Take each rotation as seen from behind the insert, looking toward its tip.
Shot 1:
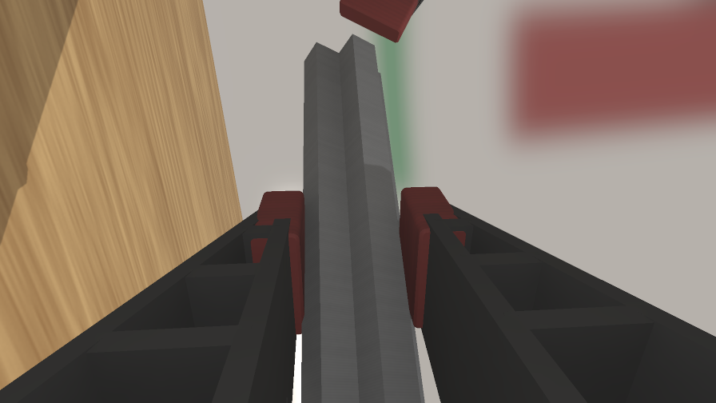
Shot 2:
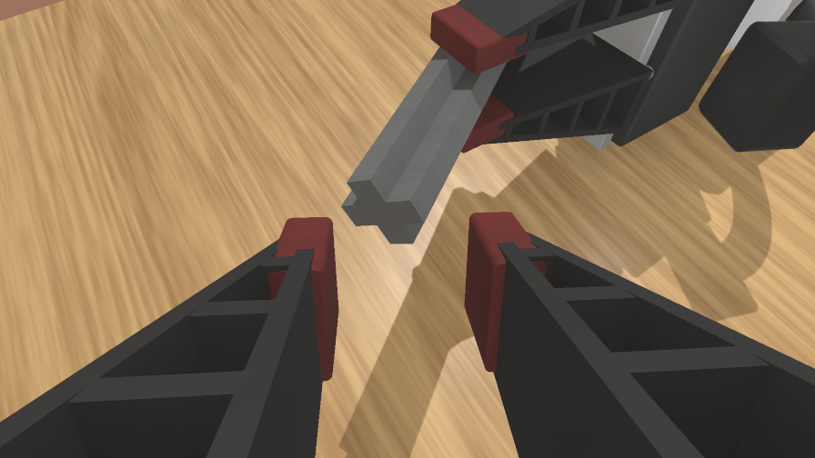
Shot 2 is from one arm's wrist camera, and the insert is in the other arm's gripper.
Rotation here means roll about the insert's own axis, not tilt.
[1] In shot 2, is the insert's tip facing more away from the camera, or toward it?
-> toward
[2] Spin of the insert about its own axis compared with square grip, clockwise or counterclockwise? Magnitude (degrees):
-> clockwise, 31°
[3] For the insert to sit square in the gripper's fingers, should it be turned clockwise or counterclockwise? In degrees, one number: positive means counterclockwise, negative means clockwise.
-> +31
